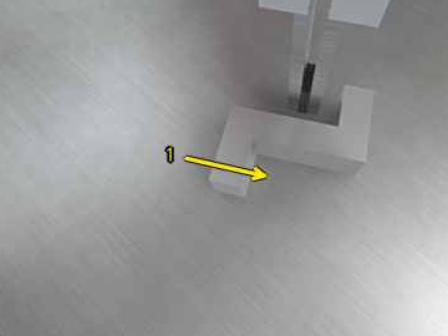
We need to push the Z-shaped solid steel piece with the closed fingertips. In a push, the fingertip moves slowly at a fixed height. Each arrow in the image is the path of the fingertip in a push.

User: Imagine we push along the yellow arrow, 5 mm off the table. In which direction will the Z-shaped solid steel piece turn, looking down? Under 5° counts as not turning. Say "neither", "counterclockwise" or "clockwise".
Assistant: counterclockwise
